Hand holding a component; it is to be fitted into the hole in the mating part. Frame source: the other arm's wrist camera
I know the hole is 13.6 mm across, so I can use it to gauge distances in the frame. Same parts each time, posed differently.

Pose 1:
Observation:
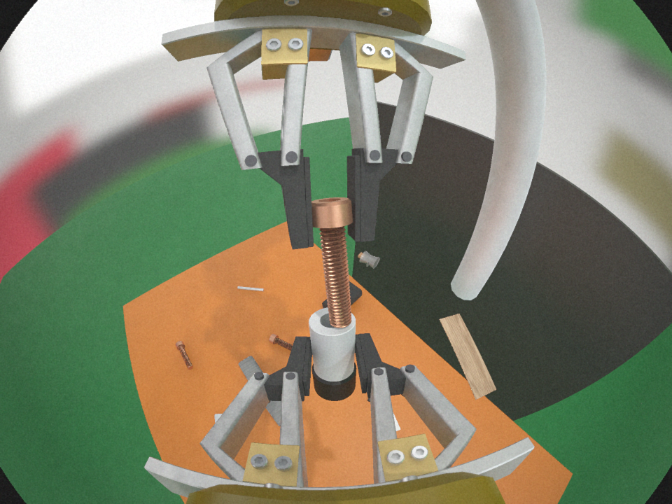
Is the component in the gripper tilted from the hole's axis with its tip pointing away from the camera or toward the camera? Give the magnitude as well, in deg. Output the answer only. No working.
toward, 2 degrees
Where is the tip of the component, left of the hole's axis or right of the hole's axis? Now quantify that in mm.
right, 4.6 mm
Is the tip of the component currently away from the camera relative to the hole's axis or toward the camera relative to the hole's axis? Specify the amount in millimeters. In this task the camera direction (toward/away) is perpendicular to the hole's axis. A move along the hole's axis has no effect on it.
toward, 3.6 mm
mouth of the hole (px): (332, 320)
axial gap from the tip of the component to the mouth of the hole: 1.5 mm

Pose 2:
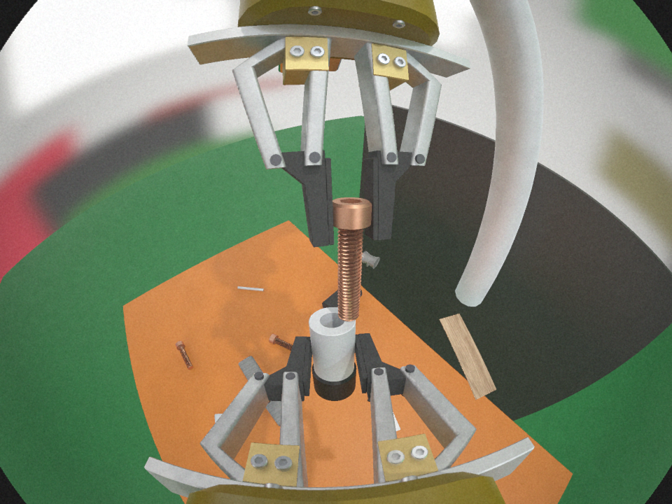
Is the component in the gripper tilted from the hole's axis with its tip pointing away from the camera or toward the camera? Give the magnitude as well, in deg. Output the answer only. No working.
away, 2 degrees
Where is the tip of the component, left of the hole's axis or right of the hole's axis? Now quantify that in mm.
right, 9.0 mm
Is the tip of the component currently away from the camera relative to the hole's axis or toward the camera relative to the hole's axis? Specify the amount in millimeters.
away, 3.6 mm
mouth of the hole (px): (332, 320)
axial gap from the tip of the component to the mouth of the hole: 0.4 mm
